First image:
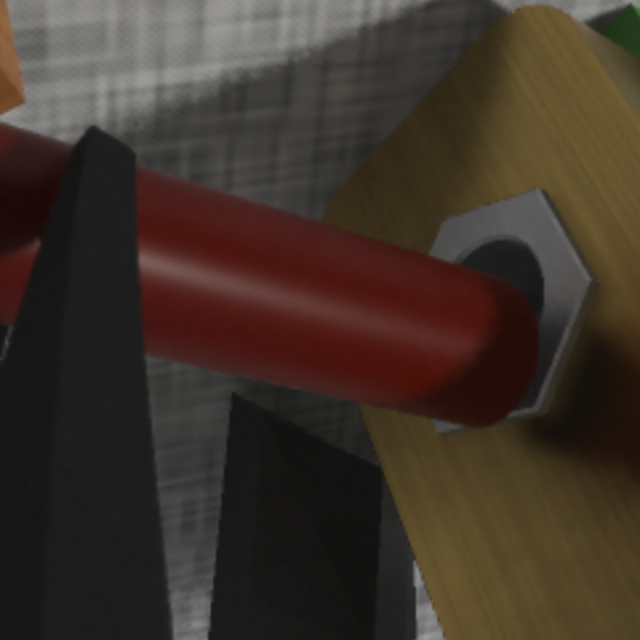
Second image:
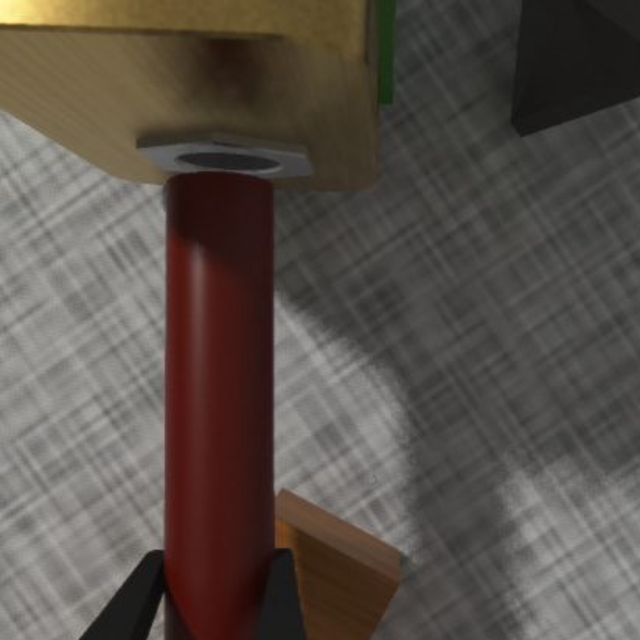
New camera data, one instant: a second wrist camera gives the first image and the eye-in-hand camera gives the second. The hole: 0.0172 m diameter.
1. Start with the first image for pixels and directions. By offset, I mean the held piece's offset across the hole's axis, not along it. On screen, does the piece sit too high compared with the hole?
No

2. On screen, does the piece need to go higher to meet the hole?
Yes

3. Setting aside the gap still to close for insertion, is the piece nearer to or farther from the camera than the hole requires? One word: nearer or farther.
nearer

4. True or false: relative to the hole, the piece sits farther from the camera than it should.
False
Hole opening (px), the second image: (229, 163)
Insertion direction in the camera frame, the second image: [0.03, -1.00, -0.04]
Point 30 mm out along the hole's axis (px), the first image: (303, 228)

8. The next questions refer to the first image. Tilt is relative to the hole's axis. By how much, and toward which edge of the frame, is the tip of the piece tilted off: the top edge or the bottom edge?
5° toward the top edge
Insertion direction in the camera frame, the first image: [0.72, 0.43, 0.55]
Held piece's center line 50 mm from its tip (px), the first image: (133, 257)
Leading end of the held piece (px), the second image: (220, 186)
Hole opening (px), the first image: (486, 307)
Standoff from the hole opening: 5.2 mm
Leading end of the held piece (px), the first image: (481, 350)
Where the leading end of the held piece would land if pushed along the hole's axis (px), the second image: (221, 153)
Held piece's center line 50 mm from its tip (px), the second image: (220, 501)
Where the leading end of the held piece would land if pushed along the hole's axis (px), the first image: (511, 363)

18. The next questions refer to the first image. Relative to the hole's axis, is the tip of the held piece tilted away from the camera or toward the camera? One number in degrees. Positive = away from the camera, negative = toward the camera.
3
